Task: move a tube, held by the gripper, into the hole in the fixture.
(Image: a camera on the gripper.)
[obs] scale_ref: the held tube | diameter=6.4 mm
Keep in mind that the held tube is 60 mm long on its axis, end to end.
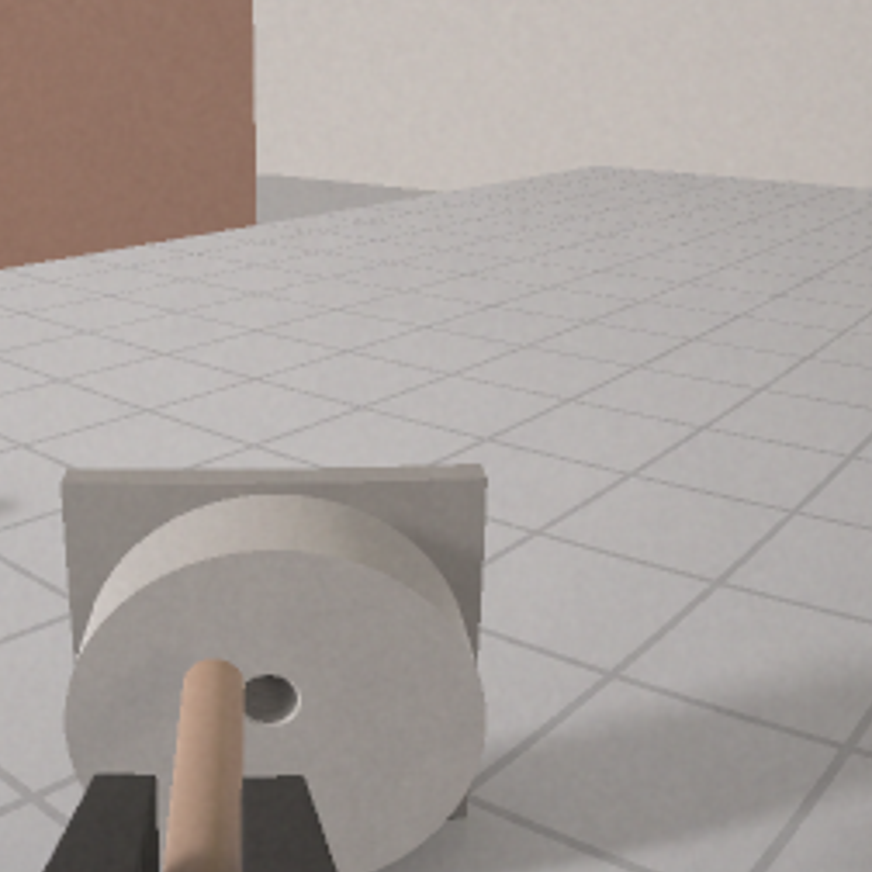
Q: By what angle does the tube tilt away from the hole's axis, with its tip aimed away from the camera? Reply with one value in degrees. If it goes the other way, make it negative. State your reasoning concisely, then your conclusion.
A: Tip at [214, 684]
30 mm back along its center line: [203, 859]
If it were straight, that would be at [195, 866]
The difference has a component of 7.7 px closer to the camera
At about 8.91 px/mm, that's 7.7 / 8.91 = 0.9 mm
Its rear end leans asin(0.9 / 30) = 2° that way, so its tip points farther from the camera
=> 2

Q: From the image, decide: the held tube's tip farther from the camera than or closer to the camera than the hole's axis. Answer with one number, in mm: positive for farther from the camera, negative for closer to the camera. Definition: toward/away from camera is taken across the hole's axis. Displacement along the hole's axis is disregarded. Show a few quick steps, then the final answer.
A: Tip at [214, 684], hole at [268, 701]
Gap along the axis ≈ 14.6 mm
Pushed straight in, it lands at [220, 620]
Its miss has a component of 78.4 px closer to the camera
Scale that way ≈ 7.23 px/mm
Offset = 78.4 / 7.23 = 10.8 mm
=> -10.8
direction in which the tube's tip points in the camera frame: [0.00, -0.11, 0.99]
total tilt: 2 degrees
